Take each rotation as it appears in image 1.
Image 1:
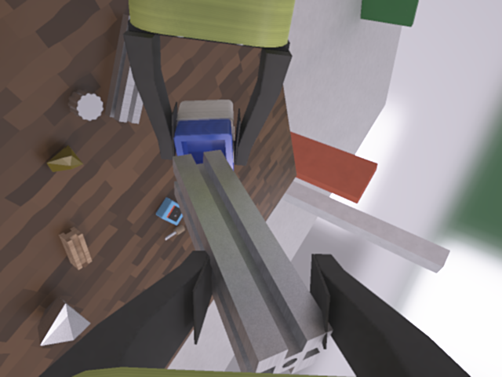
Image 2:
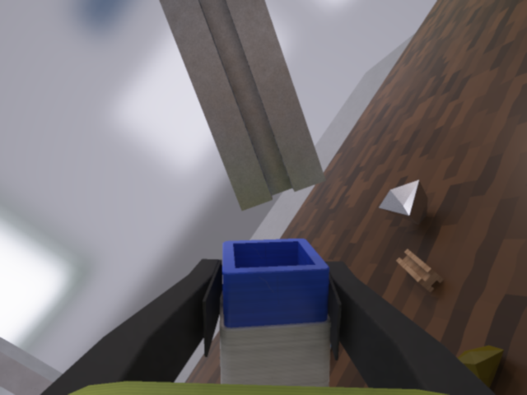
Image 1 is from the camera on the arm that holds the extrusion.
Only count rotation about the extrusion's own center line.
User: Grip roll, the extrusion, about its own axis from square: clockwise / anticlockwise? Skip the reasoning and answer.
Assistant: Clockwise
